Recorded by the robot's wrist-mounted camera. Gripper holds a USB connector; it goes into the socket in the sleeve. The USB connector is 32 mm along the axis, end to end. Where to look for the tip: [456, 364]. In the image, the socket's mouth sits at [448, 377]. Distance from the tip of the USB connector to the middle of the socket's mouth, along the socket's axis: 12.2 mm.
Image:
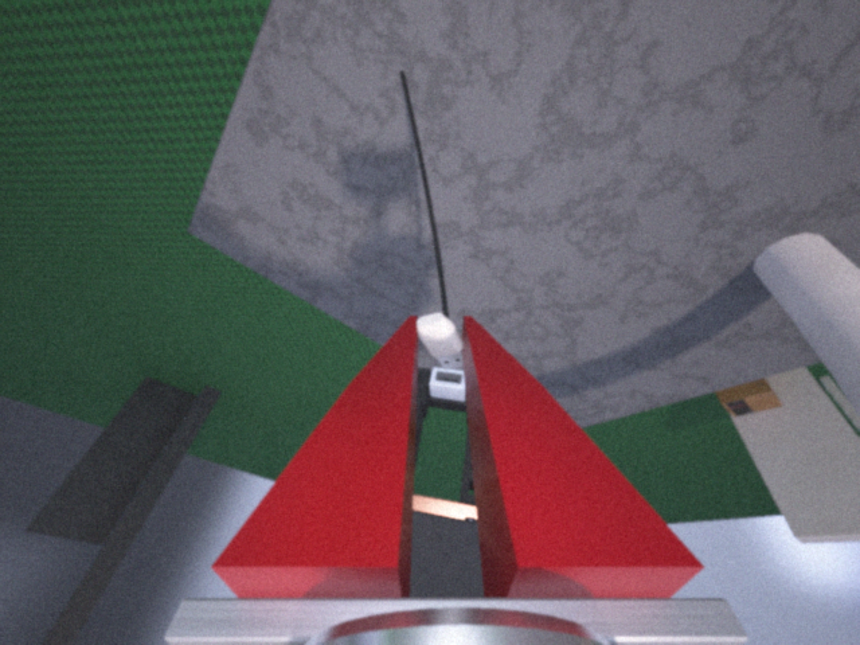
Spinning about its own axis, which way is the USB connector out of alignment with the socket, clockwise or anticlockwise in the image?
It's out anticlockwise.

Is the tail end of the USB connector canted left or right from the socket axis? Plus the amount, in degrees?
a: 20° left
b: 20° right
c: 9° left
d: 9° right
a

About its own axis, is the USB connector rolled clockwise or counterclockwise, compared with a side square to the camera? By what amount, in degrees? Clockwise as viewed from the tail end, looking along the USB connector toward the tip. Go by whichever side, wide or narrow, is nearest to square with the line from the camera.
Clockwise, 26°

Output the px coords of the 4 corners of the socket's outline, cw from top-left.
[437, 371], [462, 374], [460, 383], [435, 380]

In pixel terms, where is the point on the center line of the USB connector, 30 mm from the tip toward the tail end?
[431, 322]

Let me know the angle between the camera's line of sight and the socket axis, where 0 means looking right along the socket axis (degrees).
31°

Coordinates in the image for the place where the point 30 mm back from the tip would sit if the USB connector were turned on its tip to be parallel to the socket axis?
[456, 322]

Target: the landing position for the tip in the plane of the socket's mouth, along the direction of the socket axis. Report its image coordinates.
[456, 377]
